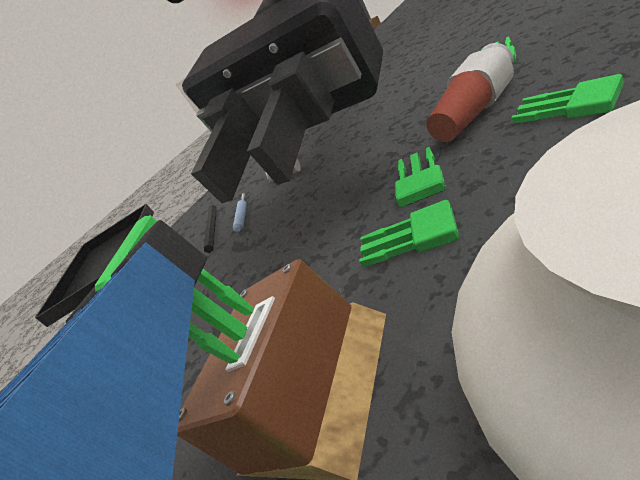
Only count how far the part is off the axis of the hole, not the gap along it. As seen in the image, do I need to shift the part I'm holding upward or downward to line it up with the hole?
upward

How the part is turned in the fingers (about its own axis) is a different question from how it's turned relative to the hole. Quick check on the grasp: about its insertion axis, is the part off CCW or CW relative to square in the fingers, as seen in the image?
CW

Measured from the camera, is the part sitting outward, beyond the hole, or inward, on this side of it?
Inward

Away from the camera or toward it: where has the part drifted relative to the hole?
Toward it

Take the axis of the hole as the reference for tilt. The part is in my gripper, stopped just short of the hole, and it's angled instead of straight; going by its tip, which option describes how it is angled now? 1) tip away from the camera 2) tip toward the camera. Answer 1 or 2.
1

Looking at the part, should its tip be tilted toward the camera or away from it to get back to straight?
toward
